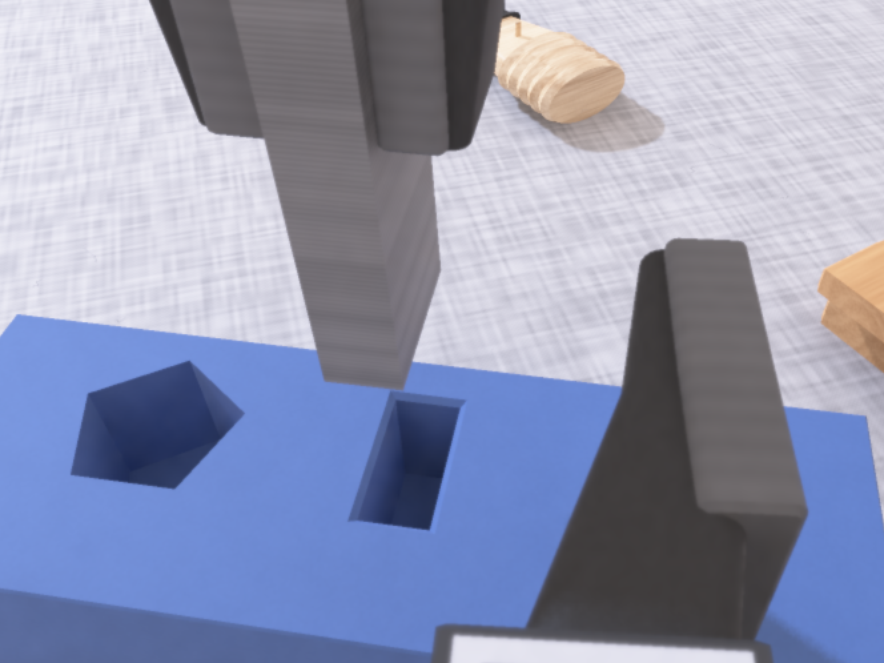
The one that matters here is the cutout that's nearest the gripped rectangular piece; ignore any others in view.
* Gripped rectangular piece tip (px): x=386, y=322

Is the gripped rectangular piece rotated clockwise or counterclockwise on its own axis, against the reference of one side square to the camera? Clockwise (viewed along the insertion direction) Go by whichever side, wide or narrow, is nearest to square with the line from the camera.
Clockwise
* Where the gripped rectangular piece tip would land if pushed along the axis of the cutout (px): x=403, y=446

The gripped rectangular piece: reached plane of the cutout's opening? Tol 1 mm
No
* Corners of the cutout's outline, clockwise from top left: x=394, y=395, x=460, y=403, x=429, y=526, x=356, y=516
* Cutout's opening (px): x=411, y=457

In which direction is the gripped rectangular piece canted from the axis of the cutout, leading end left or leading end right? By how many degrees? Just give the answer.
Right, 1°

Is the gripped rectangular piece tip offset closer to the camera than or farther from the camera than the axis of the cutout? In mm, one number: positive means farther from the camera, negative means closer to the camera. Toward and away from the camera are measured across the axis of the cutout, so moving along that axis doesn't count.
2.2
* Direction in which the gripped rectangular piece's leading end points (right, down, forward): [0.00, 0.66, 0.75]
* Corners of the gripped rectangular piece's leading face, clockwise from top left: x=371, y=263, x=441, y=270, x=403, y=390, x=324, y=381
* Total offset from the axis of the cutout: 2.4 mm
